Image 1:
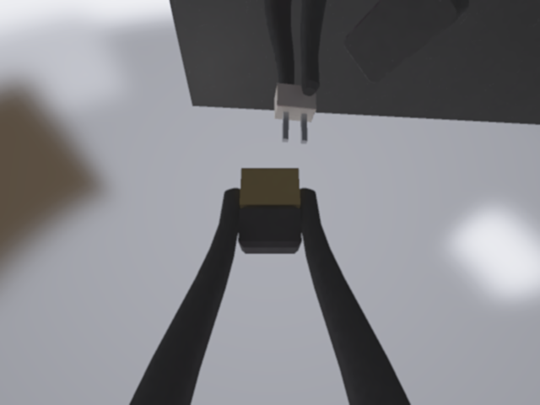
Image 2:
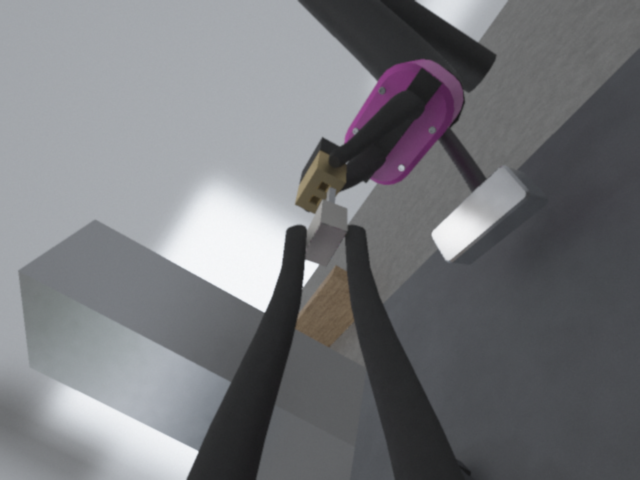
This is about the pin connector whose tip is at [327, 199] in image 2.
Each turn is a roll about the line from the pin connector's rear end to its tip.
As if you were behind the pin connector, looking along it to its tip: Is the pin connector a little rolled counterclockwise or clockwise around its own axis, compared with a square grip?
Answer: Clockwise
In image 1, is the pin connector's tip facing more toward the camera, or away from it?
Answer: Toward
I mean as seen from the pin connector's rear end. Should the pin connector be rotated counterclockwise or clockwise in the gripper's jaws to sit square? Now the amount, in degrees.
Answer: Counterclockwise, 23 degrees
